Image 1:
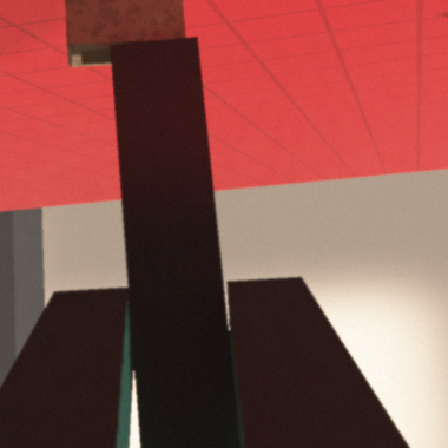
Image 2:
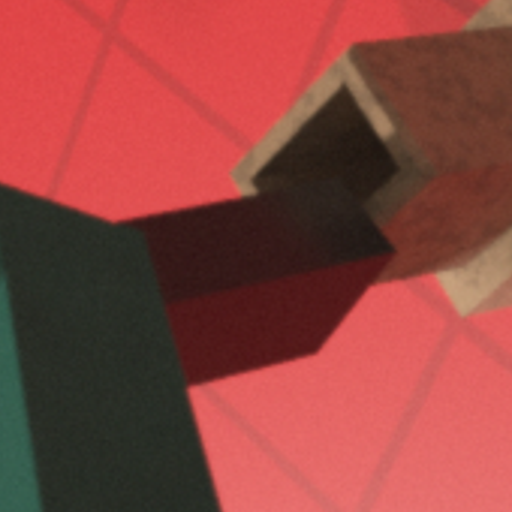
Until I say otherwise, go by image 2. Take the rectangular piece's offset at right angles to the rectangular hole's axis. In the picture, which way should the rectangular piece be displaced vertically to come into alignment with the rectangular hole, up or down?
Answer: Up
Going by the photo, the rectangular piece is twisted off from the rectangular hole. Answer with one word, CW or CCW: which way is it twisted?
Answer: CCW
